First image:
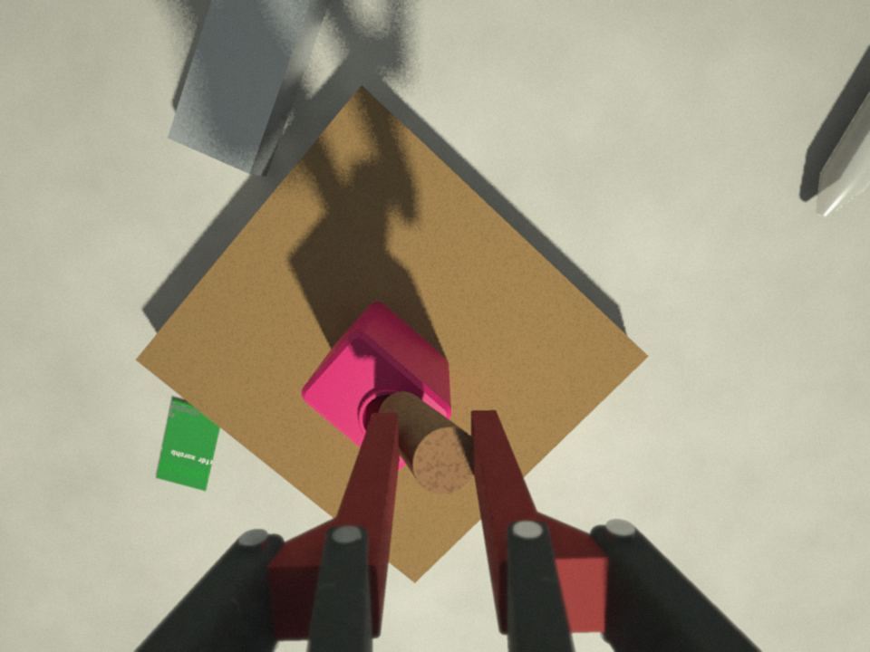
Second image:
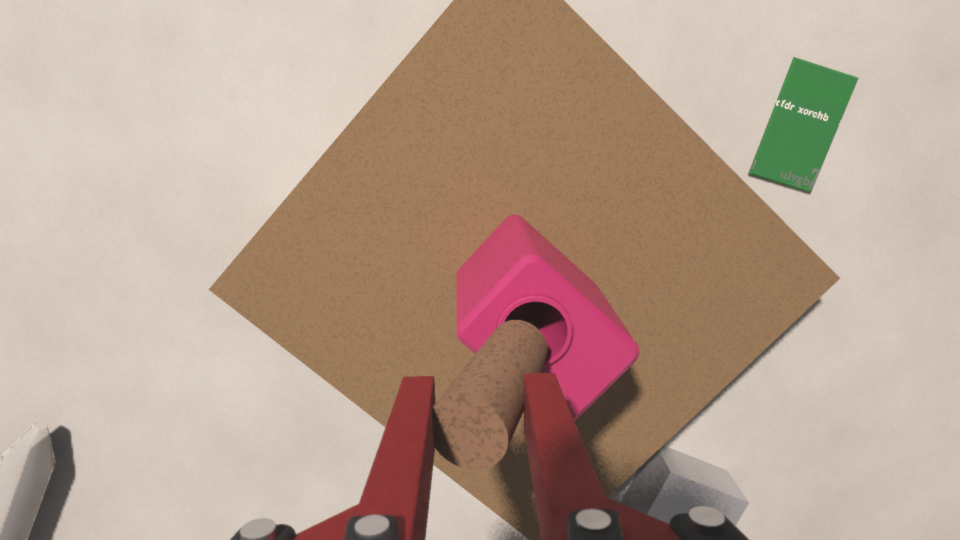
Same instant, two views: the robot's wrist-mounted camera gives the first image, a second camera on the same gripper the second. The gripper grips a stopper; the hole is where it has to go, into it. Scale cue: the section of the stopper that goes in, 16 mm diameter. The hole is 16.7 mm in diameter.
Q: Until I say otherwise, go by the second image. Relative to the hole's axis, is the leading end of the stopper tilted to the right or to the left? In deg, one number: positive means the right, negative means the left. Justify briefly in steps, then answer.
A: Leading end at [518, 346]
30 mm back along its center line: [483, 406]
If it were straight, that would be at [531, 399]
The difference has a component of 48.2 px to the left
At about 4.74 px/mm, that's 48.2 / 4.74 = 10.2 mm
Its rear end leans asin(10.2 / 30) = 20° that way, so its leading end points to the right
Final answer: +20

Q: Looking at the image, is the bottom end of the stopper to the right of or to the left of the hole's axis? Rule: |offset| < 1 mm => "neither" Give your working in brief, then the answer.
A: Leading end at [518, 346], hole at [534, 332]
Gap along the axis ≈ 2.6 mm
Pushed straight in, it lands at [518, 342]
Its miss has a component of 18.8 px to the left
Scale that way ≈ 3.94 px/mm
Offset = 18.8 / 3.94 = 4.8 mm
Final answer: left

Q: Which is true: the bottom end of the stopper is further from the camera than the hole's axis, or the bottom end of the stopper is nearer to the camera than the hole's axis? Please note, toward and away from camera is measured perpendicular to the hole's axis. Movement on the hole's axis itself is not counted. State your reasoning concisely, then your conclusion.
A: The second image: leading end at [518, 346], hole at [534, 332]
The first image: leading end at [401, 414], hole at [388, 419]
Let g be the gap along the axis, d the offset away from the second image's camera, and s the offset to the right in the second image
s ≈ -4.8 mm
In the second image it looks 2.2 mm out along the axis: 0.36 g + 0.93 d + 0.03 s = 2.2
In the first image it looks -2.3 mm out along the axis: 0.38 g - 0.81 d + 0.44 s = -2.3
Solving: g = 2.7 mm, d = 1.5 mm
Final answer: further
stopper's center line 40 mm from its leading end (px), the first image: [445, 459]
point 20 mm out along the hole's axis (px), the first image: [382, 446]
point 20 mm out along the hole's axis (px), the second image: [544, 363]
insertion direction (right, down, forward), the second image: [-0.03, -0.26, 0.96]
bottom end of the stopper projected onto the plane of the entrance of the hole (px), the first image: [402, 411]

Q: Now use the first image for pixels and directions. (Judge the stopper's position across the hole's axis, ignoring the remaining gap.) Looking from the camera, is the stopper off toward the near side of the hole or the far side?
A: Near side
